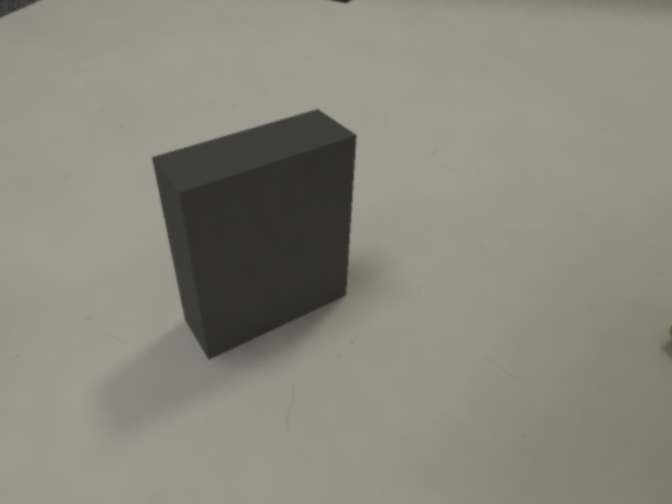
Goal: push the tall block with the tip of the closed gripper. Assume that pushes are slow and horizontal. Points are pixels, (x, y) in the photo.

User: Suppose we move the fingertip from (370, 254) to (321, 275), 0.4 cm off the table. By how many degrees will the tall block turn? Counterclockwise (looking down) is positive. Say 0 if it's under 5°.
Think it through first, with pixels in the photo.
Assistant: In the photo, it goes mostly left.
The center of mass is at (262, 236). Projected to the push's height, it's at (266, 299).
The push's line passes through the center of mass.
Pushing left, through the center of mass, slides it with almost no turn.
Answer: 0
